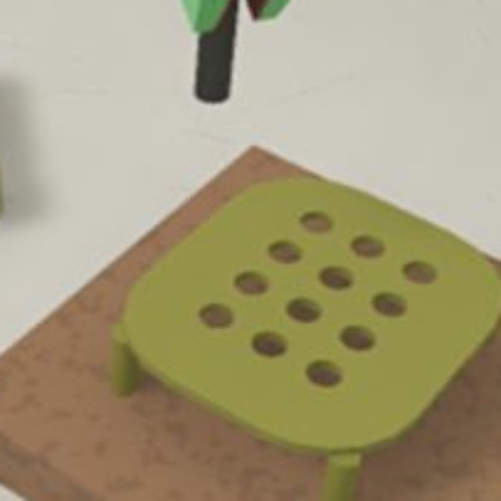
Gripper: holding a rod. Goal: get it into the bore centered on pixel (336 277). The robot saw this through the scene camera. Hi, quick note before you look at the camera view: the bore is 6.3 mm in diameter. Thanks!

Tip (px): [211, 93]
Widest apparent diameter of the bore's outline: 36 px
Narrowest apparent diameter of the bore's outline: 23 px
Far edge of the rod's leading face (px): [214, 83]
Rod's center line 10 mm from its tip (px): [216, 41]
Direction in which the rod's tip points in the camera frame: [-0.05, 0.73, 0.68]
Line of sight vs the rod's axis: 55 degrees
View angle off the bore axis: 49 degrees
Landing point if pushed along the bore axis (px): [197, 248]
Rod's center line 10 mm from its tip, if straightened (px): [216, 41]
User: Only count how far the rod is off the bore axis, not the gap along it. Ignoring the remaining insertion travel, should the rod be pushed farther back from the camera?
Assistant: No.
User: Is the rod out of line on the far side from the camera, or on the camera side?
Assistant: On the far side from the camera, 3.1 mm.
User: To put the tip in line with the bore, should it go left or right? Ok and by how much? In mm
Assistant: Right, 25.1 mm
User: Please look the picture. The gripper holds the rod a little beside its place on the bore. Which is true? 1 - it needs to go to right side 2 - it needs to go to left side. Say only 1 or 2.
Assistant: 1
